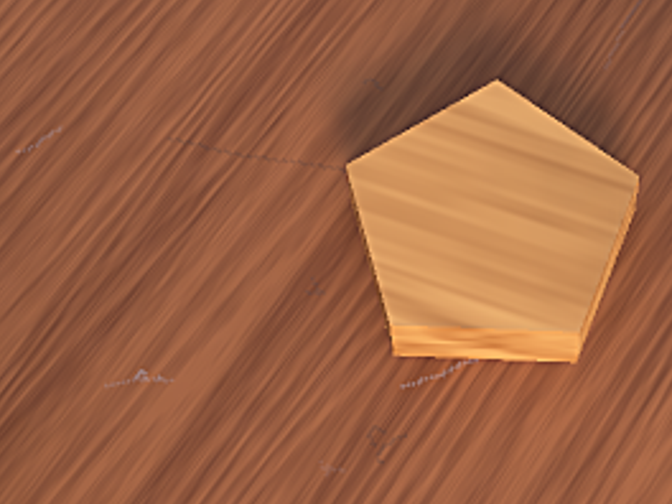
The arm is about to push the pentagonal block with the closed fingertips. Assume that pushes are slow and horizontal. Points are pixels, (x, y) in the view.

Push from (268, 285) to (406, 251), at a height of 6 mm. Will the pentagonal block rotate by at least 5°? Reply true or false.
false
